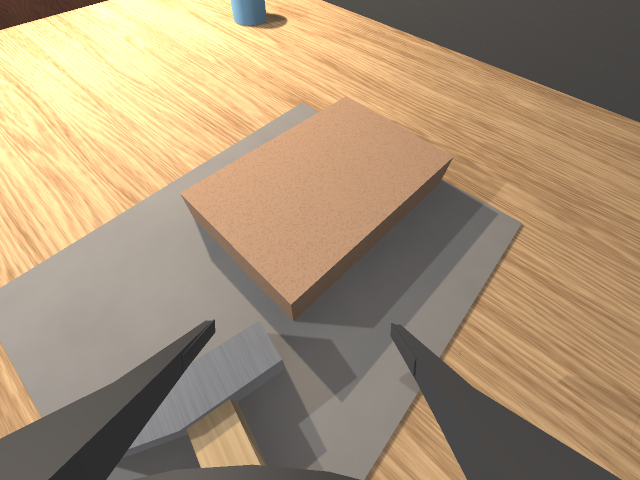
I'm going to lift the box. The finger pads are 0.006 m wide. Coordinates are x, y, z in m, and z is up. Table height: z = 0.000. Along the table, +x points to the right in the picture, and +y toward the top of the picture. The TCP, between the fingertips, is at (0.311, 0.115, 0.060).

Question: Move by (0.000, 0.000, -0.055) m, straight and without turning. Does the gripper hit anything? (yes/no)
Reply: yes

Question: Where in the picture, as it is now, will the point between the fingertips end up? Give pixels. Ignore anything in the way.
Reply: (305, 354)

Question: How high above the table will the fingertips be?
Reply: 0.005 m
